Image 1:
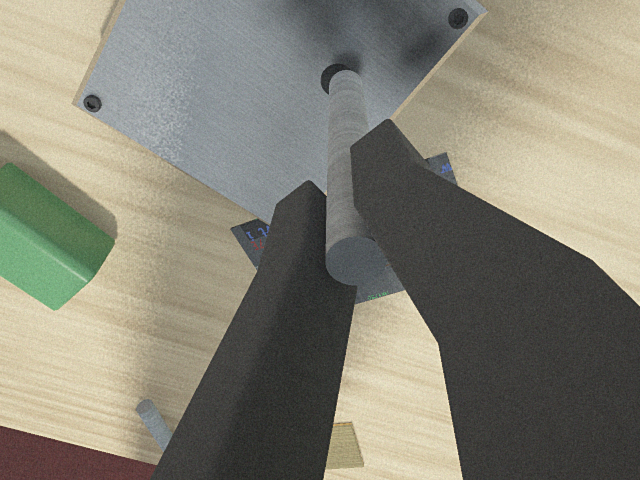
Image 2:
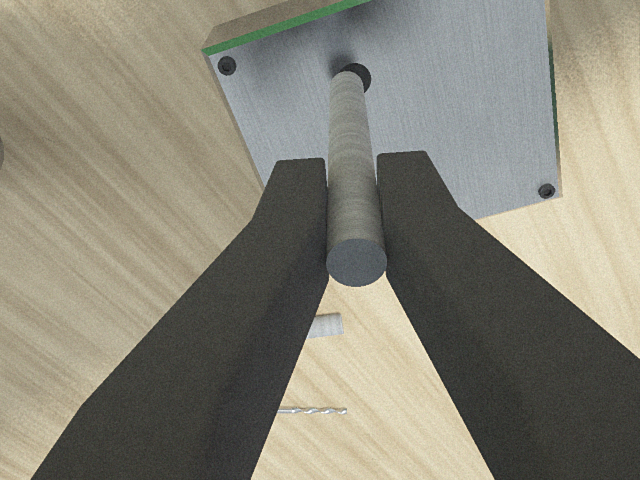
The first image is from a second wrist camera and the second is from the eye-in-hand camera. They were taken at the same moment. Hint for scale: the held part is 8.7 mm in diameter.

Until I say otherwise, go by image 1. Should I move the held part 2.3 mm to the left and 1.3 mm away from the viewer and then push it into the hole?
Not yet. Swing the held part's tail end 2 deg to the left, pivoting on its tip. Then make that move, and guide it straight in.
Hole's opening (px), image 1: (337, 80)
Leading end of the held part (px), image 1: (345, 87)
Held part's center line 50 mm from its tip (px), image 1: (351, 179)
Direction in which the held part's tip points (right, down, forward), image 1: [0.02, -0.57, 0.82]
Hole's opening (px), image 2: (354, 80)
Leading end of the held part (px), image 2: (346, 88)
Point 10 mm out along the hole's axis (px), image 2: (357, 92)
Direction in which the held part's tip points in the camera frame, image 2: [0.02, -0.57, 0.82]
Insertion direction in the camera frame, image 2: [-0.03, -0.57, 0.82]
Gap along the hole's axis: 7.8 mm
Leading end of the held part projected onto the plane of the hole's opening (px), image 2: (344, 78)
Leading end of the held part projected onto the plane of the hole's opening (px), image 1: (346, 76)
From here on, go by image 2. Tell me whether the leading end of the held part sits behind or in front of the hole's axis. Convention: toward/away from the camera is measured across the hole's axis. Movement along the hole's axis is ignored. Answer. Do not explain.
In front
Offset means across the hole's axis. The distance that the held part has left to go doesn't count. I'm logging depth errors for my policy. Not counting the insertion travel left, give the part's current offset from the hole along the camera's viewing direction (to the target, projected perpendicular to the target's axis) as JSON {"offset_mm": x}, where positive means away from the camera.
{"offset_mm": -1.1}
